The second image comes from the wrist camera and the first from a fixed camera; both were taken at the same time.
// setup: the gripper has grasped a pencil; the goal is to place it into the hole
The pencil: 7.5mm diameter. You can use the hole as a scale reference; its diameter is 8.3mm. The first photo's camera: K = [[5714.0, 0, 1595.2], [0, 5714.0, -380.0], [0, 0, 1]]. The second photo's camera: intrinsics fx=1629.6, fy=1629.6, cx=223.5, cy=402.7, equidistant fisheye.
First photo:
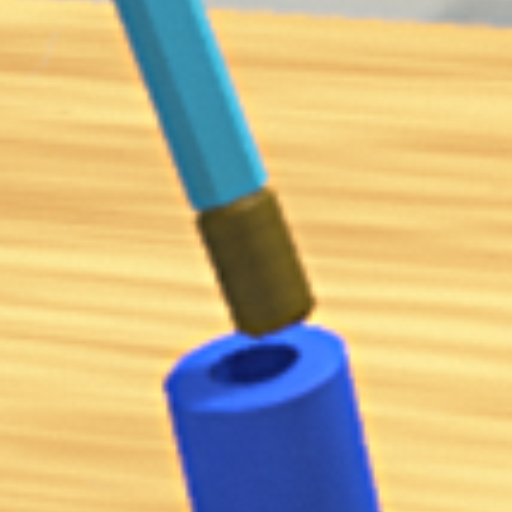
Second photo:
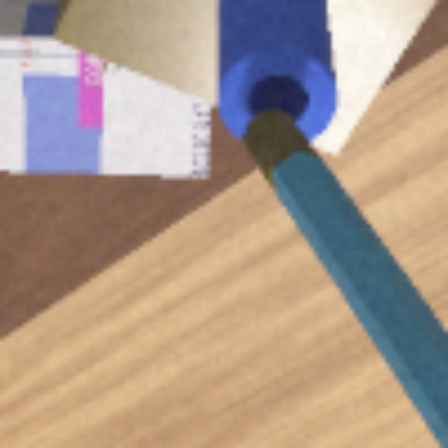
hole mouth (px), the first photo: (254, 364)
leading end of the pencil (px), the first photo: (280, 327)
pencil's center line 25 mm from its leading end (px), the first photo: (182, 66)
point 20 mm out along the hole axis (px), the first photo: (209, 162)
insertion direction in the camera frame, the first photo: [0.12, 0.93, 0.34]
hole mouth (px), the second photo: (278, 101)
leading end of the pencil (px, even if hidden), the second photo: (266, 130)
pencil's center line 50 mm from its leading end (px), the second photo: (410, 338)
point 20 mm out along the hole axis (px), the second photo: (283, 185)
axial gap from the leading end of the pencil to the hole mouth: 3.3 mm
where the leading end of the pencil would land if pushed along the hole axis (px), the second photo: (266, 117)
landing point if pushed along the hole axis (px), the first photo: (287, 360)
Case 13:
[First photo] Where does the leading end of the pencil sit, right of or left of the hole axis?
right
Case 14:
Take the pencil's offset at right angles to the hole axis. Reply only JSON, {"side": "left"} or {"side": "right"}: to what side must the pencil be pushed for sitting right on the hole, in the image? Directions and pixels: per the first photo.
{"side": "left"}
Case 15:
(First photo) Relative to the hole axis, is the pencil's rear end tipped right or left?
left
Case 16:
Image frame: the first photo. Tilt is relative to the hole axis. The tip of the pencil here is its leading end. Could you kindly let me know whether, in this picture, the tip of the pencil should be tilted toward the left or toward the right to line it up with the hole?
The tip should be tilted toward the left.
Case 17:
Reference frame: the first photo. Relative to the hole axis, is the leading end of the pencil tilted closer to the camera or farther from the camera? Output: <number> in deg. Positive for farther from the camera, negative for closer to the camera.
-16
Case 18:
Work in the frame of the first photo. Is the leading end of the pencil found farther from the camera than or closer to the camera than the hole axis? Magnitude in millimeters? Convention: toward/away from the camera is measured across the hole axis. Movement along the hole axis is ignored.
closer, 0.9 mm
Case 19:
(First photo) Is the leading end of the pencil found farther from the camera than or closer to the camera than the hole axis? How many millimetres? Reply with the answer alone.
closer, 0.9 mm
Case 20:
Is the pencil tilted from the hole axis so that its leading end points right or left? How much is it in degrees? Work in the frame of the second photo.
left, 17°
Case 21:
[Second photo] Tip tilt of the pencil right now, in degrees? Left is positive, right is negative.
+17°
